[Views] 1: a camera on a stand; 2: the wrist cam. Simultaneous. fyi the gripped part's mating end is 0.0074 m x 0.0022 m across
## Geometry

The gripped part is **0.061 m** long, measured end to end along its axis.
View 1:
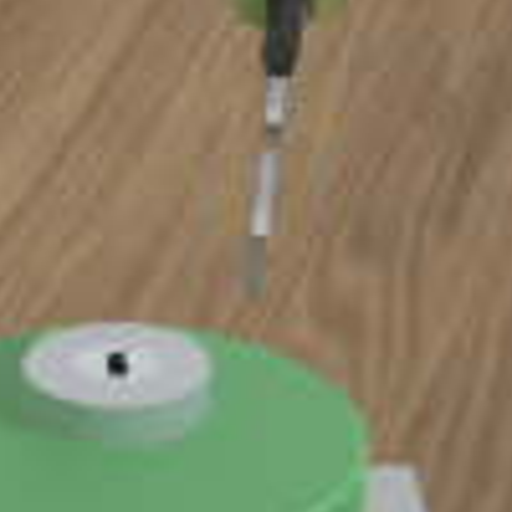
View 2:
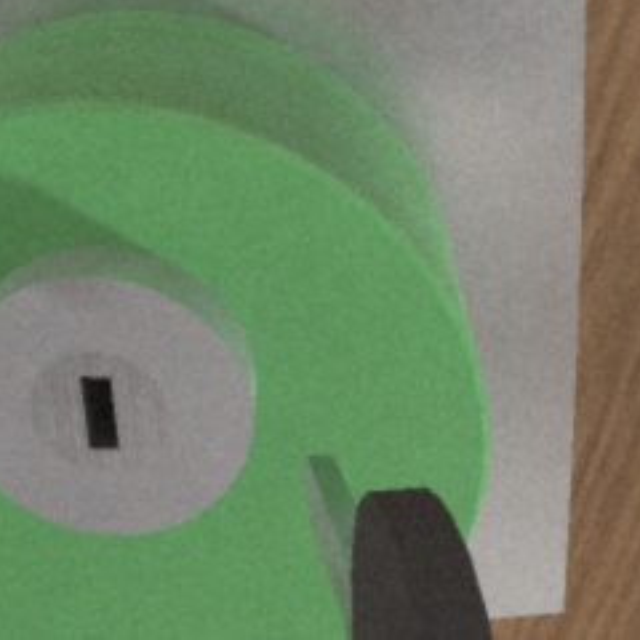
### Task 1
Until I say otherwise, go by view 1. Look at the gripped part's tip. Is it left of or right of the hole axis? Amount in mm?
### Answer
right, 20.4 mm
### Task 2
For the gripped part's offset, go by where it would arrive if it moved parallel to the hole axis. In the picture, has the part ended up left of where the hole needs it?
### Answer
No
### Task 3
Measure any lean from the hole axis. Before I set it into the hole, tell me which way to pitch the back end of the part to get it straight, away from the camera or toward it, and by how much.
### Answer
Toward the camera by 17°
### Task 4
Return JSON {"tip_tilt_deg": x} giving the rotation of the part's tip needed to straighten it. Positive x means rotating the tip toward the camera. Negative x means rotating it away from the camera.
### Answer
{"tip_tilt_deg": -17}
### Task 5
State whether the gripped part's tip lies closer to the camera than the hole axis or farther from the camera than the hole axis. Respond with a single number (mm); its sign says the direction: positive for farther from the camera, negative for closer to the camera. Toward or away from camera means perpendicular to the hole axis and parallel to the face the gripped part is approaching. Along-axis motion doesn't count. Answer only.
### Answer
0.8
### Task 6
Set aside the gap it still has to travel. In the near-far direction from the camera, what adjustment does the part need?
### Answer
Move it nearer the camera.
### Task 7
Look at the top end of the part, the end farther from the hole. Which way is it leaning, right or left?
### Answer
Right
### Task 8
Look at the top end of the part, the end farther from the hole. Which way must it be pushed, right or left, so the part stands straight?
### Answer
Left
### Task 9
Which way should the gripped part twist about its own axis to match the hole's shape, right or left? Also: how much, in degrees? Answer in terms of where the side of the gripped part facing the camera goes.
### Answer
right, 1 deg
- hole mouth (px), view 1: [117, 364]
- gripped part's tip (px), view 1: [250, 296]
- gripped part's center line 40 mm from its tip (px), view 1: [281, 33]
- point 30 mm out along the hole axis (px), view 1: [118, 184]
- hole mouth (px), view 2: [99, 413]
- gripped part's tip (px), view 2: [317, 485]
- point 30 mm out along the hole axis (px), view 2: [45, 613]
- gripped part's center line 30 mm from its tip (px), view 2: [370, 622]
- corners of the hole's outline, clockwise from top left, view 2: [79, 376], [111, 376], [119, 449], [89, 448]
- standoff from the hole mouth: 11.4 mm
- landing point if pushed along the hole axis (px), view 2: [316, 418]
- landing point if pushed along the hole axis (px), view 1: [249, 363]
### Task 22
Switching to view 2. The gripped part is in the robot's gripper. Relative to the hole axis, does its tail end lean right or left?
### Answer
right
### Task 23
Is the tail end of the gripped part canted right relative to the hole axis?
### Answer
yes
